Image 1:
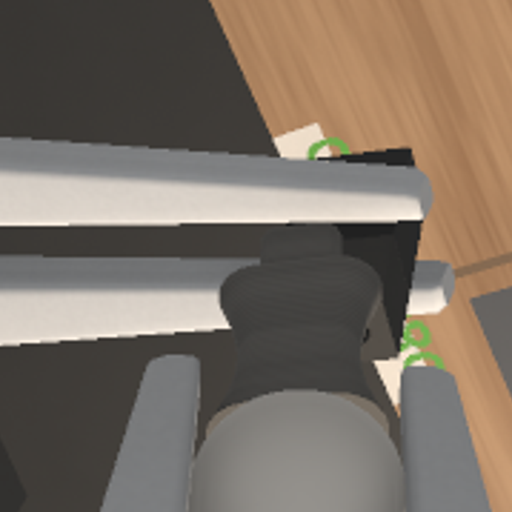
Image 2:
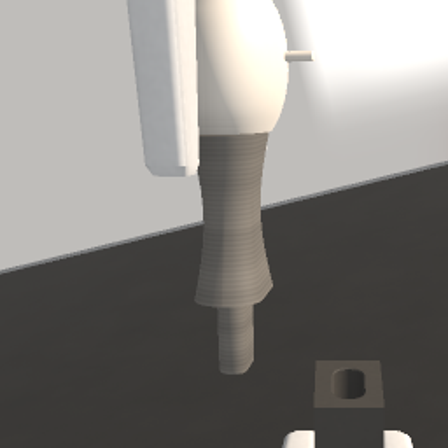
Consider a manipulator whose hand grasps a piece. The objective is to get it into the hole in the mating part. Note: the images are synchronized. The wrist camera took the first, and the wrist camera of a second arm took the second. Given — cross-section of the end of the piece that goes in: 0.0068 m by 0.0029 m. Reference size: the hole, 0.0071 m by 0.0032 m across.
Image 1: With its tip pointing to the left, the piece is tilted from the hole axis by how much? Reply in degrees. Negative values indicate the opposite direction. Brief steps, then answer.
Tip at (301, 238)
30 mm back along its center line: (295, 487)
If it were straight, that would be at (230, 494)
The difference has a component of 61.3 px to the right
At about 14.45 px/mm, that's 61.3 / 14.45 = 4.2 mm
Its back end leans asin(4.2 / 30) = 8° that way, so its tip points to the left
Answer: +8

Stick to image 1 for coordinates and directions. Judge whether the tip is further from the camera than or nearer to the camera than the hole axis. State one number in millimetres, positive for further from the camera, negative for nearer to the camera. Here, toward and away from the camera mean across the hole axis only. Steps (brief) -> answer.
Image 1: tip at (301, 238), hole at (329, 333)
Image 2: tip at (237, 365), hole at (348, 383)
Let g be the gap along the axis, d the offset away from image 1's camera, and s the offset to the right in image 1
s ≈ -4.4 mm
In image 1 it looks -7.3 mm out along the axis: 0.66 g + 0.75 d + 0.02 s = -7.3
In image 2 it looks 1.8 mm out along the axis: 0.89 g - 0.19 d + 0.41 s = 1.8
Solving: g = 1.7 mm, d = -11.1 mm
Answer: -11.1

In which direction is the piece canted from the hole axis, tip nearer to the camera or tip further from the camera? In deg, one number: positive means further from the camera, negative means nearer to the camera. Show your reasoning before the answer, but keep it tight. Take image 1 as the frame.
If it were straight, the piece would be seen about 38° from end-on
It's seen about 35° from end-on
Its back end leans 38 - 35 = 3° nearer to the camera, so its tip points further from the camera
Answer: +3

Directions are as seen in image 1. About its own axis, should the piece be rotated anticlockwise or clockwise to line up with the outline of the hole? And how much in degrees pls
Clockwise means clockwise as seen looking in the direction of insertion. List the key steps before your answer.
Across its tip, its midline runs from (262, 242) to (340, 233)
Matched to the hole, that would run from (263, 245) to (340, 230)
So it's rolled about 6° clockwise
Answer: 6 deg anticlockwise

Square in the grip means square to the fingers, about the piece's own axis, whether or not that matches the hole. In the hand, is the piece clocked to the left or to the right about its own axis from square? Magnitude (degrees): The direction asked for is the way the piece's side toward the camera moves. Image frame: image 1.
11 deg left

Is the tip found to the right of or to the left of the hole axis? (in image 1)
Left

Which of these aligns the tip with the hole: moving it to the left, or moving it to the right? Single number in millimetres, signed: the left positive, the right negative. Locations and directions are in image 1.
-4.4
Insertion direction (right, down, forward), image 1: [0.22, -0.55, 0.80]
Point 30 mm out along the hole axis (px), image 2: (349, 99)
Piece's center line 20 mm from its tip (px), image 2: (231, 178)
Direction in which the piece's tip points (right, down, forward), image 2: [0.02, 0.97, 0.25]
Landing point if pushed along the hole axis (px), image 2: (237, 379)
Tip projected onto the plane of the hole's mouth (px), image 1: (304, 226)
